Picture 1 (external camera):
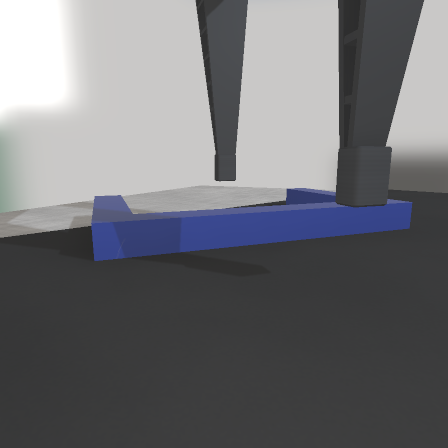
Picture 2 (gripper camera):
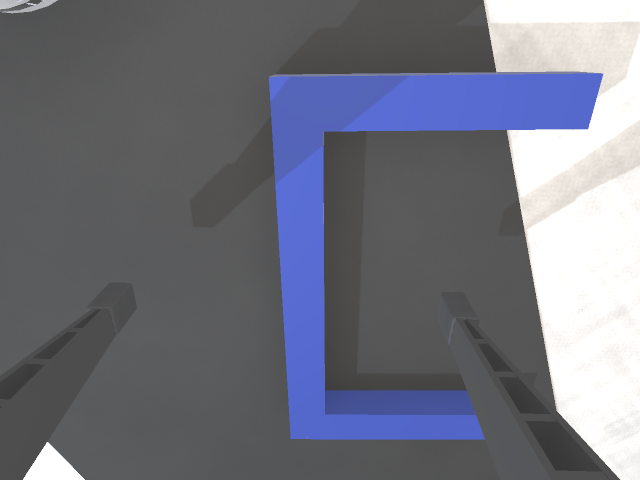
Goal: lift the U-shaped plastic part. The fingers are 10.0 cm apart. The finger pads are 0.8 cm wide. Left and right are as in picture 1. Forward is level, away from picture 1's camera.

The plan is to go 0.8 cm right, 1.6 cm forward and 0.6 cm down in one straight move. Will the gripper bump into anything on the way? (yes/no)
no
